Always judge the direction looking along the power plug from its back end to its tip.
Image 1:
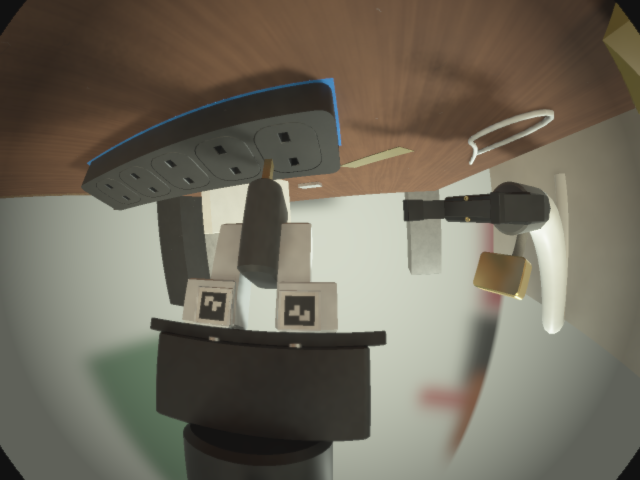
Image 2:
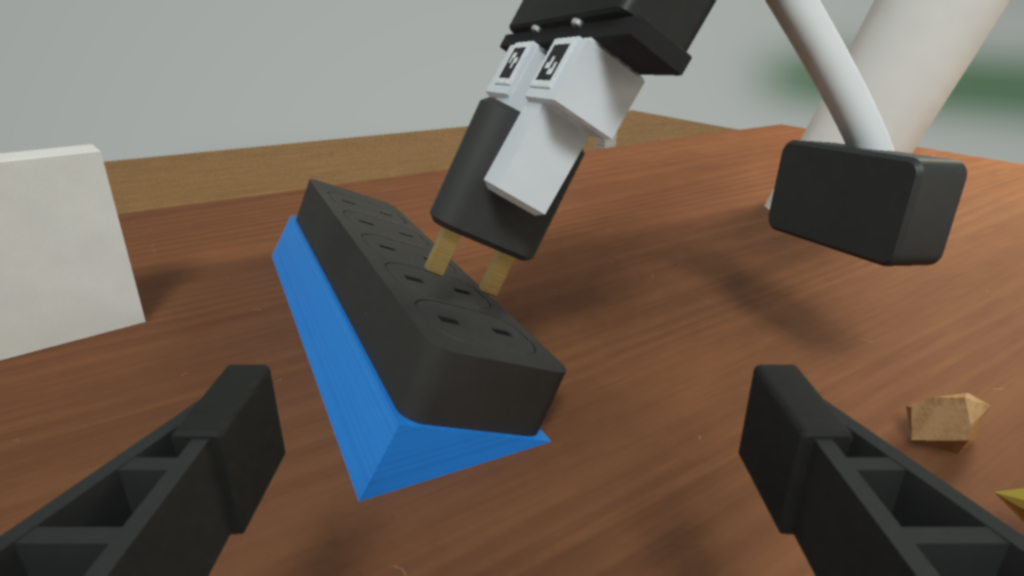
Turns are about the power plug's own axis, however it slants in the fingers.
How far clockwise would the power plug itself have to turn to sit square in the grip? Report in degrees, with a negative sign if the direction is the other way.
0
